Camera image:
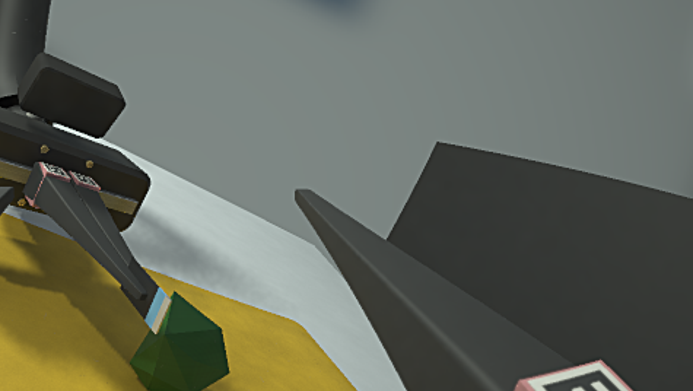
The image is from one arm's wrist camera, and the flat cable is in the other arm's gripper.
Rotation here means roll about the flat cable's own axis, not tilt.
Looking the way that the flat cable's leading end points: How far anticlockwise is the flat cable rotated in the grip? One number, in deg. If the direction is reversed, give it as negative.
-7
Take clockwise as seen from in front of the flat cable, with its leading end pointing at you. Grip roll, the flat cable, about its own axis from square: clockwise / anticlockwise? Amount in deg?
Anticlockwise, 7°
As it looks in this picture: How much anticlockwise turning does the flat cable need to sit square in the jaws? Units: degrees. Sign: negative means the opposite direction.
-7
